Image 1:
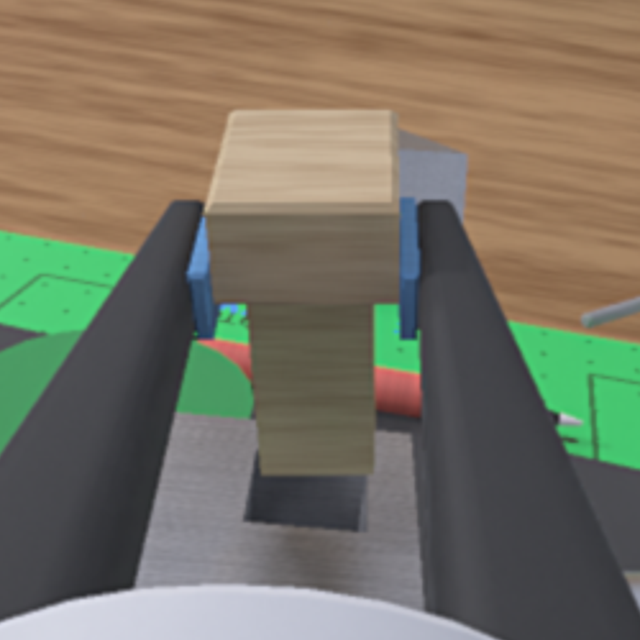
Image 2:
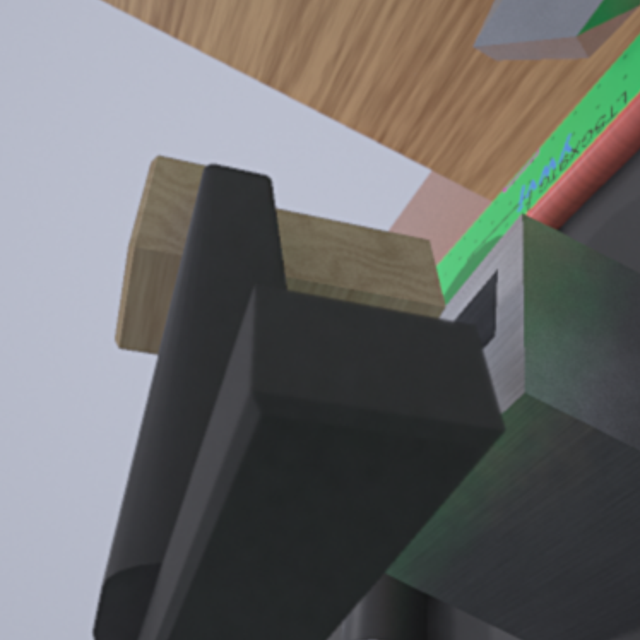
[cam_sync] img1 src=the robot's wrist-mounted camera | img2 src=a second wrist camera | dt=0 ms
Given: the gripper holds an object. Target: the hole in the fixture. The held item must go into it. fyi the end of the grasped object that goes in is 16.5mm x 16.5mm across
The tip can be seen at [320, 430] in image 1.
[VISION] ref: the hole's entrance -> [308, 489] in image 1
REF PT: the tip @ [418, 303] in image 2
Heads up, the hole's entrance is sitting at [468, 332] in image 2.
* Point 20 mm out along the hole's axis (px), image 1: [321, 373]
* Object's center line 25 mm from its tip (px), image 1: [315, 306]
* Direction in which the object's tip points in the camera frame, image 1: [0.00, 0.86, 0.50]
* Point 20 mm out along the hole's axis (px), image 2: [369, 282]
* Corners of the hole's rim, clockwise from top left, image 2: [498, 268], [495, 336], [437, 398], [446, 329]
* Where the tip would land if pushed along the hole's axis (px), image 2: [470, 330]
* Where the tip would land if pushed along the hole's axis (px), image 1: [314, 490]

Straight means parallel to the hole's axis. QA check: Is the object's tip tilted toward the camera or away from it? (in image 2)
The tip is tilted 9° away from the camera.

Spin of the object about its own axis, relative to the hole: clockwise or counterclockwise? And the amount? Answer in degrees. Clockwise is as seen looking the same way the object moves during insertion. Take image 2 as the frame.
0°

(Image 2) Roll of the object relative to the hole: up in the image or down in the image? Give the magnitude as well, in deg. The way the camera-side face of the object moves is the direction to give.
0°

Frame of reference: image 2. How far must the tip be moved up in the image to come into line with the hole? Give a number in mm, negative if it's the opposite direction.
-0.6
